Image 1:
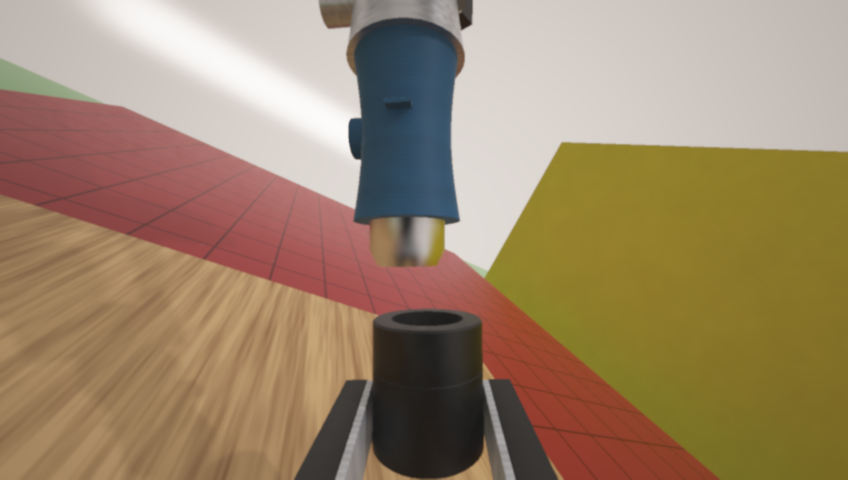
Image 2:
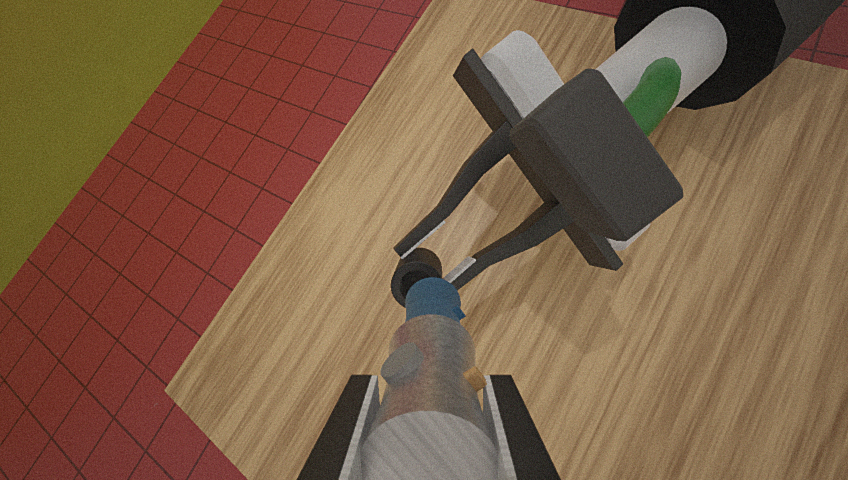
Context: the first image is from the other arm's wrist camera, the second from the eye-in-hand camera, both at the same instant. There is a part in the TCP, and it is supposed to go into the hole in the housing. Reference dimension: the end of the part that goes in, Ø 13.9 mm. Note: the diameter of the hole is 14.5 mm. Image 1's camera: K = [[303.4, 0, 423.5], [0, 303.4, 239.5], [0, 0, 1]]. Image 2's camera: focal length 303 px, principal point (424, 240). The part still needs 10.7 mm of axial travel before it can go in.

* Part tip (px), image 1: (407, 265)
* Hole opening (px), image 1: (427, 317)
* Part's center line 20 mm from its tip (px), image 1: (406, 158)
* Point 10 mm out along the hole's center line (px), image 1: (426, 268)
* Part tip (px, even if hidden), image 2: (433, 294)
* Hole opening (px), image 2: (416, 286)
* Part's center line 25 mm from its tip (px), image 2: (432, 327)
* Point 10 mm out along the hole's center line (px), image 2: (415, 296)
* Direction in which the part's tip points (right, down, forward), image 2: [0.04, -0.22, 0.97]
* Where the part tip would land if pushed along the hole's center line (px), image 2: (433, 284)
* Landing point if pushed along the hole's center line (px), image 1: (407, 324)
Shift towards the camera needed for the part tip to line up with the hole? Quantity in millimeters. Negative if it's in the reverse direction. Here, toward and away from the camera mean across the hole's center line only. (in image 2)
-1.9
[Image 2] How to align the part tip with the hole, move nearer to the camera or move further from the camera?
Further
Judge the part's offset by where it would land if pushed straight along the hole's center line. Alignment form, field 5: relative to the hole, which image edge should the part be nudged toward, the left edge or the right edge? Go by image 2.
Left edge
